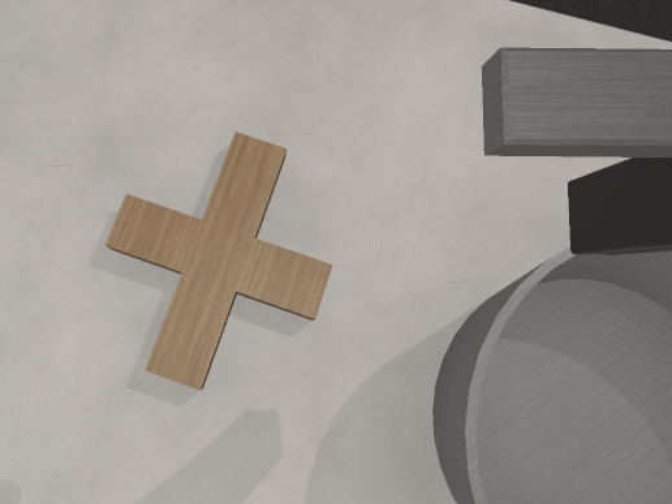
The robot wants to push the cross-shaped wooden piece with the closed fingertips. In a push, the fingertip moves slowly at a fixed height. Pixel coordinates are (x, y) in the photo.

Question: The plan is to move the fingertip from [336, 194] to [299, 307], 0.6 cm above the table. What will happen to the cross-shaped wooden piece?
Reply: It slides, and turns clockwise by about 30° (seen from above).

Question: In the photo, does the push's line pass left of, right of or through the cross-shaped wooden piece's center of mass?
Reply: Right of it

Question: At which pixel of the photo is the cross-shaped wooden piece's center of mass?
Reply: [219, 257]

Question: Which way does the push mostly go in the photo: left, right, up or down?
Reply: down
